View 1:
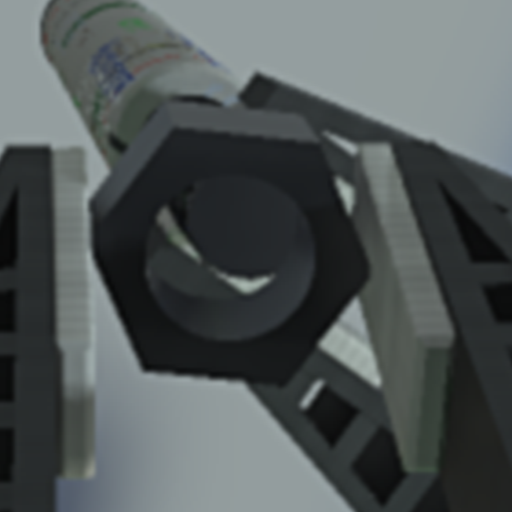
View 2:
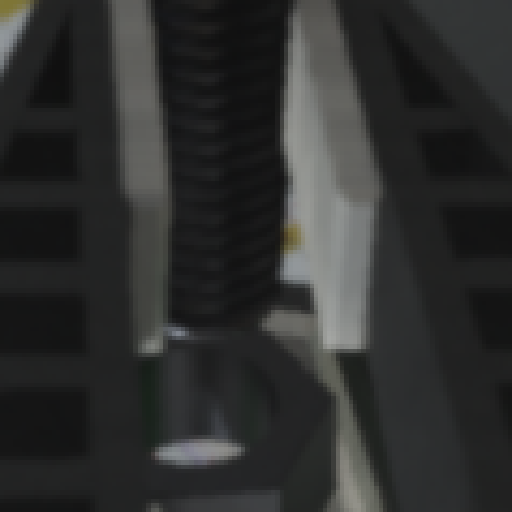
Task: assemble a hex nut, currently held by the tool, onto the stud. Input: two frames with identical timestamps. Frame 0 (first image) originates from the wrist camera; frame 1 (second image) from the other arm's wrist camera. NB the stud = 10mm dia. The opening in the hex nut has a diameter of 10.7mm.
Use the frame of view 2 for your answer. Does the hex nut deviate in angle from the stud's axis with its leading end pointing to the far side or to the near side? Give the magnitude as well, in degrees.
1 degree to the near side
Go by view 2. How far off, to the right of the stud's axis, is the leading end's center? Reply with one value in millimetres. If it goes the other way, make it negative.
0.1
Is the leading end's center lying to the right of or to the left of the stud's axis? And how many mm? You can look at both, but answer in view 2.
0.1 mm right
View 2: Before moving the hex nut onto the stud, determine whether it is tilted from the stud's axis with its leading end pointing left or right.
left
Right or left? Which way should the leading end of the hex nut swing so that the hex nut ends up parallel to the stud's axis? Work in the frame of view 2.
right
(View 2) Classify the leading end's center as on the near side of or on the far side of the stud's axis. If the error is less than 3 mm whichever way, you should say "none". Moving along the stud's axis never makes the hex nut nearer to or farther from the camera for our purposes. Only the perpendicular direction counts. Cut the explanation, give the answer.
far side
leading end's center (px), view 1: x=217, y=222
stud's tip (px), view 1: x=250, y=217
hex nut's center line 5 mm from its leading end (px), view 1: x=225, y=242
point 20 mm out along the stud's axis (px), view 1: x=303, y=280
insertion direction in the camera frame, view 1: [-0.11, -0.07, 0.99]
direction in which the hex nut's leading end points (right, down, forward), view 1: [-0.05, -0.13, 0.99]
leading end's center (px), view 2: x=195, y=402
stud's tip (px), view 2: x=201, y=288
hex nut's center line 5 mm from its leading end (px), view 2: x=198, y=460
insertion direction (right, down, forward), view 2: [0.04, -0.89, -0.46]
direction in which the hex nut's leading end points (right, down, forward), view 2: [-0.05, -0.88, -0.47]
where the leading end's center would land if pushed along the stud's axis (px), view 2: x=205, y=234
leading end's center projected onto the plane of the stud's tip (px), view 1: x=189, y=184
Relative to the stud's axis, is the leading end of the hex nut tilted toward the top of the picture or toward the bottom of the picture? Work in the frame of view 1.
up
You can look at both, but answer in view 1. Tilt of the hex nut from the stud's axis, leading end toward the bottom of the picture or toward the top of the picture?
up
